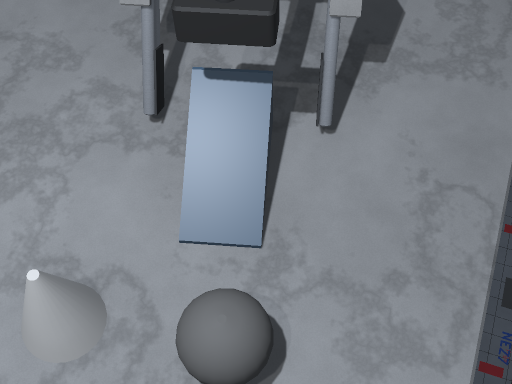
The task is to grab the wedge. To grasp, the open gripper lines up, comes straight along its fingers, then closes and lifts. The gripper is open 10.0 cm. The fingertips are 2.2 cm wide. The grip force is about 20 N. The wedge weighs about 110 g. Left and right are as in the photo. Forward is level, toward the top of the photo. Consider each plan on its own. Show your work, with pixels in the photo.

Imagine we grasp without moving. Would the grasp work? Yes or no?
Open fingertips: [160, 111] and [316, 121]
Their height above the table: 0.7 cm
Way in: clear.
The fingers overlap it by 1.9 cm from their tips.
Width at the pads: 4.7 cm
Once gripped, the pads press on it head-on.
Weight: about 110 g
Center of mass: [229, 145]
The pads can hold that.
Answer: Yes

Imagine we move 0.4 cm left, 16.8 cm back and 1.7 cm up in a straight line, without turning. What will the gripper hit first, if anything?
Path of the gripper's tip: [237, 116] to [223, 365]
Height above the table: 0.7 cm to 2.4 cm
Nothing is in the way.
Answer: Nothing

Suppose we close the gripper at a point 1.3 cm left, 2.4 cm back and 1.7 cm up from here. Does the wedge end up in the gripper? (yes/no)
Open fingertips: [132, 124] and [297, 135]
Their height above the table: 2.4 cm
Way in: clear.
The fingers overlap it by 3.6 cm from their tips.
Width at the pads: 4.7 cm
Once gripped, the pads press on it head-on.
Weight: about 110 g
Center of mass: [229, 145]
The pads can hold that.
Answer: yes
